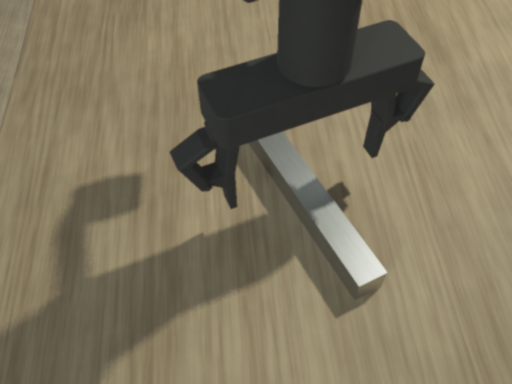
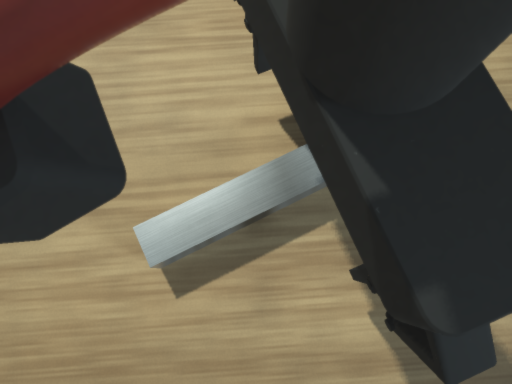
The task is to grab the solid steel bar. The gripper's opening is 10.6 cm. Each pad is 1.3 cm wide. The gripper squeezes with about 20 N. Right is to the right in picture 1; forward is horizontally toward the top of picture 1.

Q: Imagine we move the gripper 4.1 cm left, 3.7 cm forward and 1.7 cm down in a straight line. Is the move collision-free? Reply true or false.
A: true
